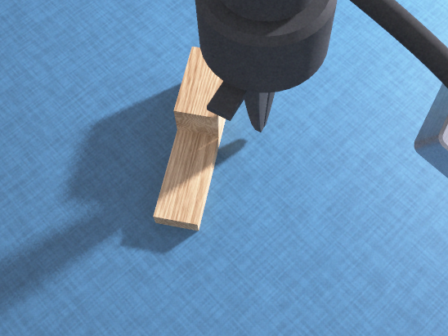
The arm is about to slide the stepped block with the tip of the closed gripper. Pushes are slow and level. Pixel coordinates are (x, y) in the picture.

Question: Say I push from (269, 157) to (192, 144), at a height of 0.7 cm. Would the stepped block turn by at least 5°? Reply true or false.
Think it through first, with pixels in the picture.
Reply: In the picture, it goes mostly left.
The center of mass is at (200, 118). Projected to the push's height, it's at (201, 125).
The push's line passes below the center of mass.
Pushing left, below the center of mass, turns it clockwise.
Answer: true
